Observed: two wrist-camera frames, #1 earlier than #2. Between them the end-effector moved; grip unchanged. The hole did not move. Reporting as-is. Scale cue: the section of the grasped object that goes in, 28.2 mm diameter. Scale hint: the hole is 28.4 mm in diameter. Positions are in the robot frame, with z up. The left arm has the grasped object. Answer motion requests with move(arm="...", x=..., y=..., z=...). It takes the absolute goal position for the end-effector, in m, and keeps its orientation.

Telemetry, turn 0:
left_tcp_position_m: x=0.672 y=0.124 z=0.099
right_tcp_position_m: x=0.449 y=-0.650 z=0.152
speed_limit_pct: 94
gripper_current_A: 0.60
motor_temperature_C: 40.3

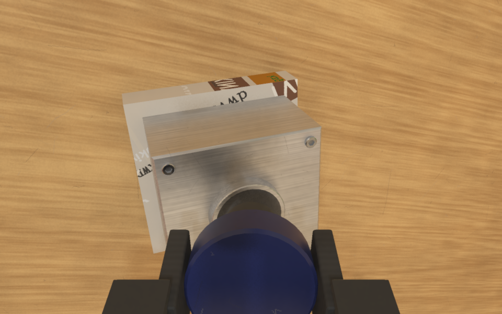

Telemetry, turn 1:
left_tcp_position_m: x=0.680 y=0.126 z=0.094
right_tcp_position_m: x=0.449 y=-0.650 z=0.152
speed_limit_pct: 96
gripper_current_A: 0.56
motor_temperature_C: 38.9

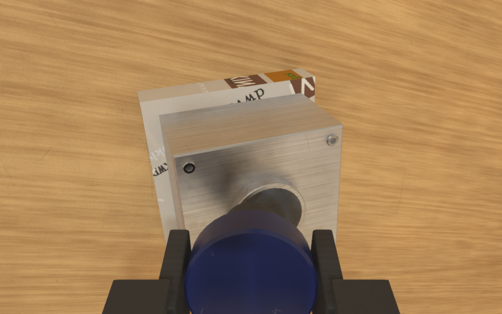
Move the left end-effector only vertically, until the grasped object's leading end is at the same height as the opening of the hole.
move(arm="left", x=0.680, y=0.126, z=0.086)
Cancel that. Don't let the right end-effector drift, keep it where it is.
move(arm="right", x=0.449, y=-0.650, z=0.152)
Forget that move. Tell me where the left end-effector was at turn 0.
x=0.672 y=0.124 z=0.099
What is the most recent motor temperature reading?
38.9 C
